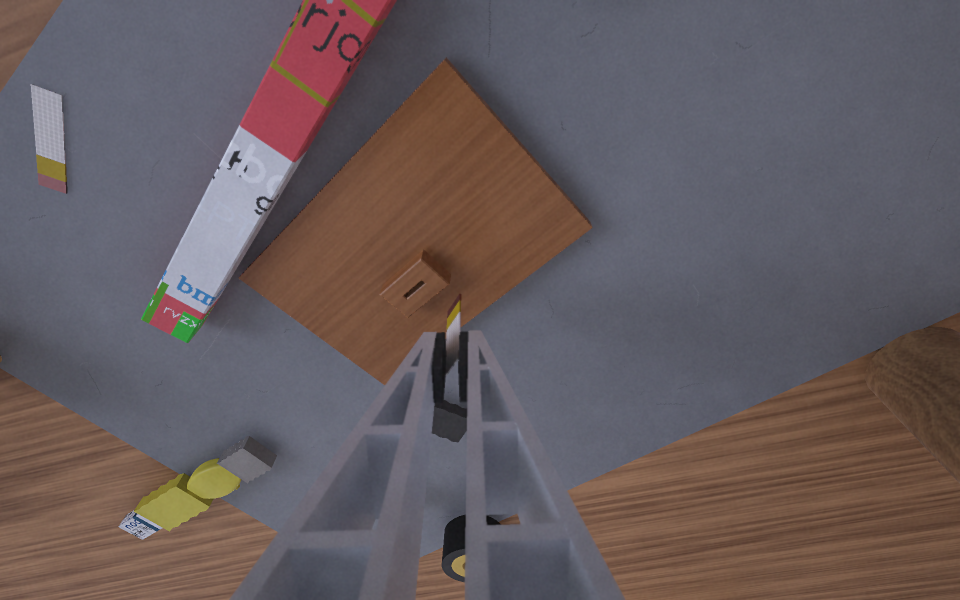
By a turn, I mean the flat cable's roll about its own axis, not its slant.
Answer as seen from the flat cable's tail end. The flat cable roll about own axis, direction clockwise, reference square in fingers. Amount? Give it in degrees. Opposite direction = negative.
32

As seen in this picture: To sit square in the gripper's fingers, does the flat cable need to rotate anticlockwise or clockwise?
anticlockwise

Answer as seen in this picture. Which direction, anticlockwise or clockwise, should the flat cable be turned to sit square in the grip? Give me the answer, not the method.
anticlockwise
